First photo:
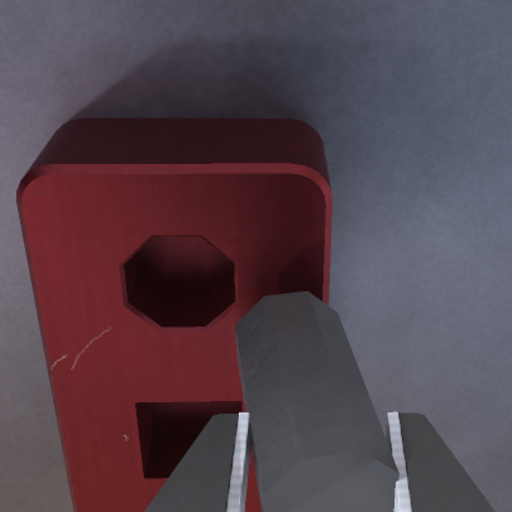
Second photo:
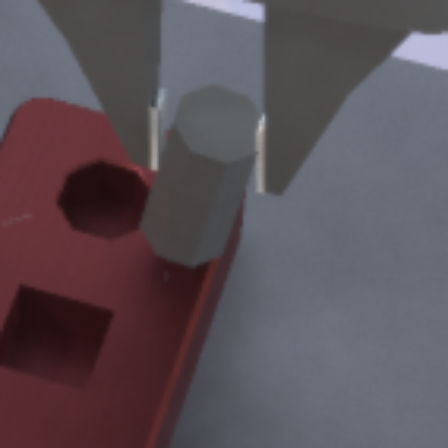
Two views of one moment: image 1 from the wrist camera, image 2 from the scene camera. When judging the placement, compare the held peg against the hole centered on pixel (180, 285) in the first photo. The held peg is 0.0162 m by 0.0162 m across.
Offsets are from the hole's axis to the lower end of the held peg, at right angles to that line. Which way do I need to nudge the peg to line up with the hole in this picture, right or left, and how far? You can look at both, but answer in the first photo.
Left, 18 mm

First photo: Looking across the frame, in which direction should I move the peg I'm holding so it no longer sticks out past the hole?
To the left.

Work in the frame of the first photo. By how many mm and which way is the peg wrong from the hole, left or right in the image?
18 mm right

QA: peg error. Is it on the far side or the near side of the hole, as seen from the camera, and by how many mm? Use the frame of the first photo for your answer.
Far side, 4 mm

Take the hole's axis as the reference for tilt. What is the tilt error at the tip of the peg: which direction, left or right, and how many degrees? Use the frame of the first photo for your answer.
Left, 8°

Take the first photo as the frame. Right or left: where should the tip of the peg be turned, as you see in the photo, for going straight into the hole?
right

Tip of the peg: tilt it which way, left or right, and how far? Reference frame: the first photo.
8° to the right
